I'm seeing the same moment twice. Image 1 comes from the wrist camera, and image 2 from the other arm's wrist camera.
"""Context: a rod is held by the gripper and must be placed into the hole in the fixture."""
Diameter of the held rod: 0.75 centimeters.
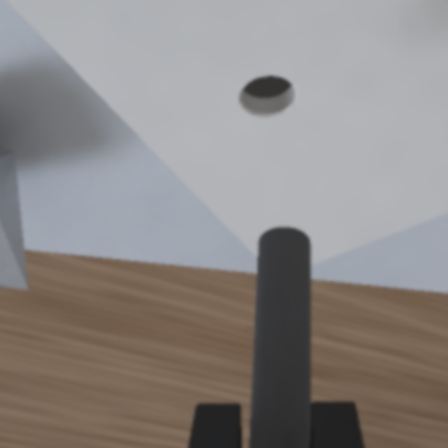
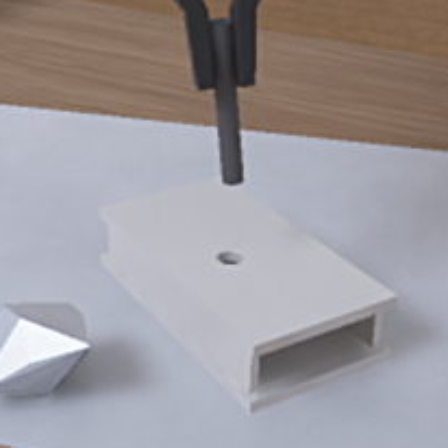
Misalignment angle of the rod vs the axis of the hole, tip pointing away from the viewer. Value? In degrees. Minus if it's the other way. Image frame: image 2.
1
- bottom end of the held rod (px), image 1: [284, 242]
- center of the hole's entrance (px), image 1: [268, 96]
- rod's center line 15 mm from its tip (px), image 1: [282, 338]
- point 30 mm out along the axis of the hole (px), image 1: [285, 249]
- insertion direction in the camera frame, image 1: [-0.09, -0.65, 0.75]
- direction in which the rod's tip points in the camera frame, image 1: [0.02, -0.65, 0.76]
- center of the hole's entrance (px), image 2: [230, 257]
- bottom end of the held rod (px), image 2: [233, 180]
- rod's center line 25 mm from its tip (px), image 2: [227, 110]
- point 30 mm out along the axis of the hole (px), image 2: [233, 178]
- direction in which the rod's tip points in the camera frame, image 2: [0.11, 0.92, 0.38]
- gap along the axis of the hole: 29.0 mm
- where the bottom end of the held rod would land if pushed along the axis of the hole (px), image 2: [230, 257]
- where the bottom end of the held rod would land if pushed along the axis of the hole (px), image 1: [268, 95]
